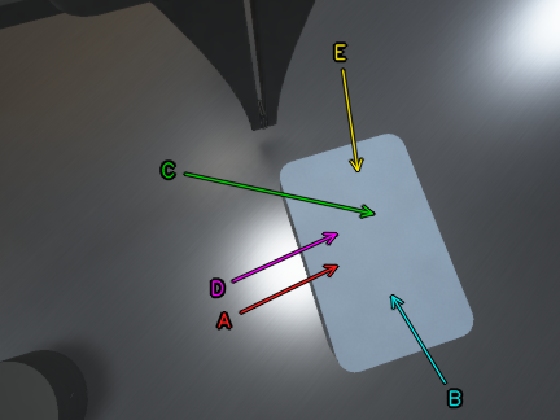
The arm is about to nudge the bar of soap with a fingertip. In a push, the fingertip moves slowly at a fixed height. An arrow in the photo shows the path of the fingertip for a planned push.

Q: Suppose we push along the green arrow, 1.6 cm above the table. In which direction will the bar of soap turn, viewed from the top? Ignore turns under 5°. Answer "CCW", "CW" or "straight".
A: CW
